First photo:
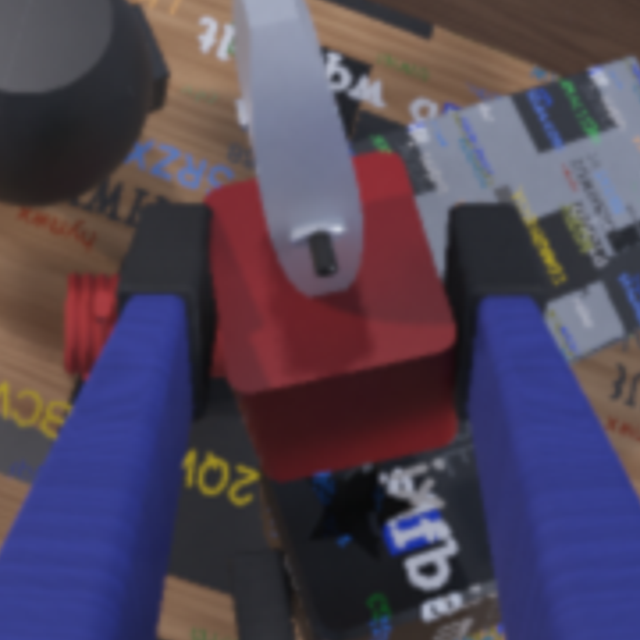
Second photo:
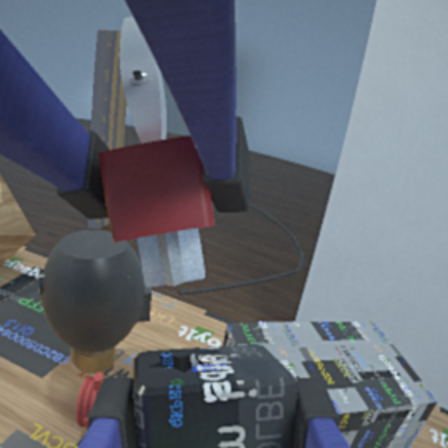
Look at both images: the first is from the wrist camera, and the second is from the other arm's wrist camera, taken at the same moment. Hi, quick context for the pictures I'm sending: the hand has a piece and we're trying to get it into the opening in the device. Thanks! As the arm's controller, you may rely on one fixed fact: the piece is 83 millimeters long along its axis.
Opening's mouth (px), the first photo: [357, 506]
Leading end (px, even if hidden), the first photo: [350, 414]
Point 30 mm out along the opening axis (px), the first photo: [364, 420]
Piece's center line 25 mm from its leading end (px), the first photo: [334, 327]
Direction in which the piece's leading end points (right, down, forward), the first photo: [0.16, 0.63, 0.76]
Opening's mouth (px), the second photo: [181, 361]
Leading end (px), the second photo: [176, 281]
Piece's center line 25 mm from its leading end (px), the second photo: [162, 199]
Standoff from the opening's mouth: 23.5 mm
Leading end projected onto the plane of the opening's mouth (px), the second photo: [179, 356]
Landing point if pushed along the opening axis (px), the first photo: [346, 481]
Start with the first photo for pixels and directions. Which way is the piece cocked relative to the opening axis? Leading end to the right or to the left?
Right
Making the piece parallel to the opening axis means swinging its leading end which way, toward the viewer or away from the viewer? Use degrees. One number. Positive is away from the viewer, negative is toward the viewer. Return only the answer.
-3
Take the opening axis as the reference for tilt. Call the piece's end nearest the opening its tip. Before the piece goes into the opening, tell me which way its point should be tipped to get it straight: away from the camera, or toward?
Toward
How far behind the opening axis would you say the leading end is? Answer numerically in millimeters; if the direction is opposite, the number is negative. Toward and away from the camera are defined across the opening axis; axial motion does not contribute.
4.8
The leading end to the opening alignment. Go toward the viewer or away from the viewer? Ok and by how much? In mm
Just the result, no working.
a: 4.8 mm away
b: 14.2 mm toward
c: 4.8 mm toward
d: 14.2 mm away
c
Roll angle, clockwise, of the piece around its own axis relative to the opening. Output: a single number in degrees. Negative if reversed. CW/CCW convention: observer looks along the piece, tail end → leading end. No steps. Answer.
9
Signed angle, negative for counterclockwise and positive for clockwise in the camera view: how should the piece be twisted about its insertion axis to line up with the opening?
-9°
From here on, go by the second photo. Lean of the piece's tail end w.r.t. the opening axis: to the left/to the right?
Left
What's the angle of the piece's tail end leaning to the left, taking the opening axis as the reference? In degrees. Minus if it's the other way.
7
